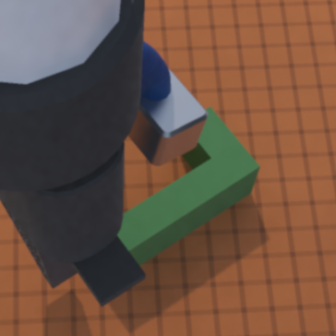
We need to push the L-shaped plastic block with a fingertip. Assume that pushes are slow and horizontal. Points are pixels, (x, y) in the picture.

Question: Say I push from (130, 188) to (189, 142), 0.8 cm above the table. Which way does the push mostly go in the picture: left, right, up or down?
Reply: right

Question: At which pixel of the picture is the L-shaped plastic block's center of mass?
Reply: (185, 195)

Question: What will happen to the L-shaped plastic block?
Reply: It slides, and turns clockwise by about 10° (seen from above).
